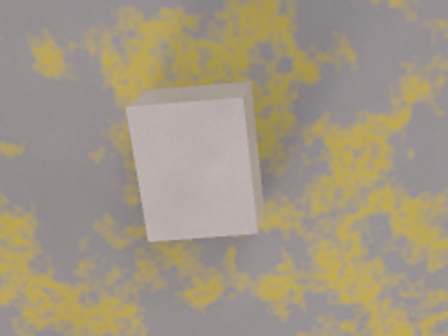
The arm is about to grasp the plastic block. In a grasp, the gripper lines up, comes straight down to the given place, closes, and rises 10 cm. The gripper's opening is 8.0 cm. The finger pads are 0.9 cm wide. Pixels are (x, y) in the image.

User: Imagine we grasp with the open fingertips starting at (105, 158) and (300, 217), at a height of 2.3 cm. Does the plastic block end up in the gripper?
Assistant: Yes
